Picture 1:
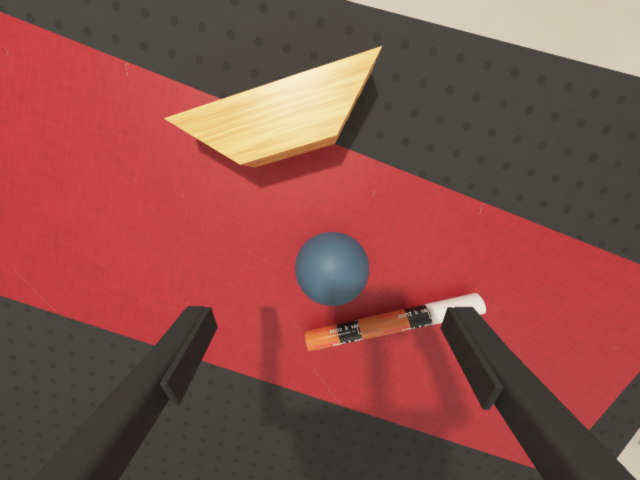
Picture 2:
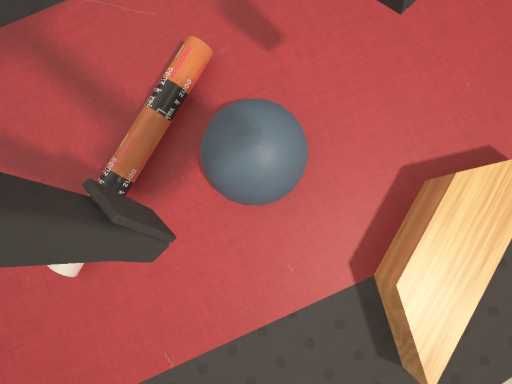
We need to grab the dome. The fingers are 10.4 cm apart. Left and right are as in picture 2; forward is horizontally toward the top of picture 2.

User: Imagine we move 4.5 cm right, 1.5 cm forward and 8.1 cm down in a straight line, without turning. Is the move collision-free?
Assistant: No
